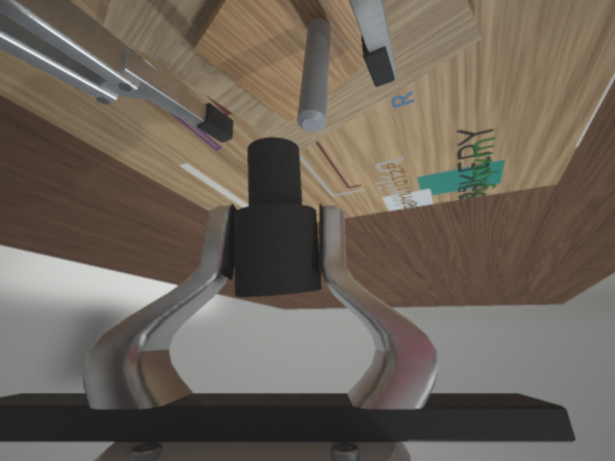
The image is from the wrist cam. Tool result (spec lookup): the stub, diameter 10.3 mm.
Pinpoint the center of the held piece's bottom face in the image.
(273, 149)

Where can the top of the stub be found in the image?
(311, 125)

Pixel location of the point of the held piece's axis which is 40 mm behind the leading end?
(278, 279)

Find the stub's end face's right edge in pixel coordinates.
(320, 127)

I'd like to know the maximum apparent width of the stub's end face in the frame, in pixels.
18 px

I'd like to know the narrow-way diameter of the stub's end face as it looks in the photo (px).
13 px

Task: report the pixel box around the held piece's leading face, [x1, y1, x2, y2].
[247, 136, 299, 159]

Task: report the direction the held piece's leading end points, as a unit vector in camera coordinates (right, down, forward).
[-0.07, -0.98, 0.19]

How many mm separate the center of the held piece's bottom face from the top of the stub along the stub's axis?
14.0 mm

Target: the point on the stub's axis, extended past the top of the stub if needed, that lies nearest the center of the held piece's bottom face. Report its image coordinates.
(308, 158)

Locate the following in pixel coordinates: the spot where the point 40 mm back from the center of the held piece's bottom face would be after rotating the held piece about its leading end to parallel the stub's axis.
(253, 275)

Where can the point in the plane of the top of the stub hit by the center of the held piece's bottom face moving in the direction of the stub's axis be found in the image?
(278, 116)

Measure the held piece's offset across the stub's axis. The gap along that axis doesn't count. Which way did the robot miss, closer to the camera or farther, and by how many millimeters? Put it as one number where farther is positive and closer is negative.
-1.7 mm

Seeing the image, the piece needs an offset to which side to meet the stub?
The right

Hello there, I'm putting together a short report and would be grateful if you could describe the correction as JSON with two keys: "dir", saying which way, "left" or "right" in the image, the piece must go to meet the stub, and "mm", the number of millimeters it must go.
{"dir": "right", "mm": 11.3}

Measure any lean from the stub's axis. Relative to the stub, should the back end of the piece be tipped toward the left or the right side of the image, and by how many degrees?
Toward the left side, 9 degrees

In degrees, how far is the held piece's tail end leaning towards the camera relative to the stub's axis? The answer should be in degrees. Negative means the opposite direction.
-13

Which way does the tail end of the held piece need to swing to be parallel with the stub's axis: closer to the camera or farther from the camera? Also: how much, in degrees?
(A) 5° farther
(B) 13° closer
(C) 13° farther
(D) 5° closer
B

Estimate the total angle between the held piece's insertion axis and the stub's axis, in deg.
16°
